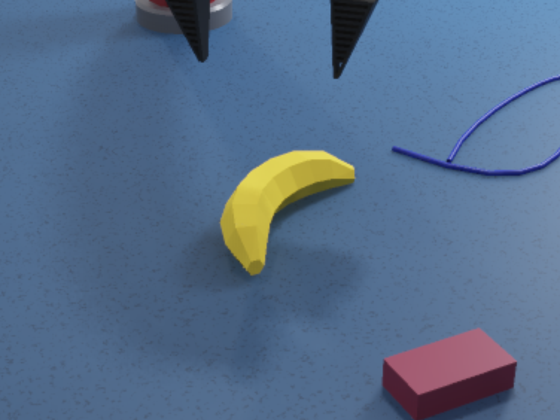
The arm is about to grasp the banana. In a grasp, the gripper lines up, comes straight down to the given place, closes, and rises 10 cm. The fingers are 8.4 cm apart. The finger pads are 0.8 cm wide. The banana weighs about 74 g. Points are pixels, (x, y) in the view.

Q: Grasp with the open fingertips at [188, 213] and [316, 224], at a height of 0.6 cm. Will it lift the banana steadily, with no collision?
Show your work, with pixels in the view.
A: Way in: clear.
The fingers overlap it by 2.2 cm from their tips.
Width at the pads: 3.3 cm
Once gripped, the pads press on it about 5° from head-on.
Weight: about 74 g
Center of mass: [272, 197], 2.1 cm horizontally from the middle of where it's gripped
The pads can hold that.
Answer: Yes
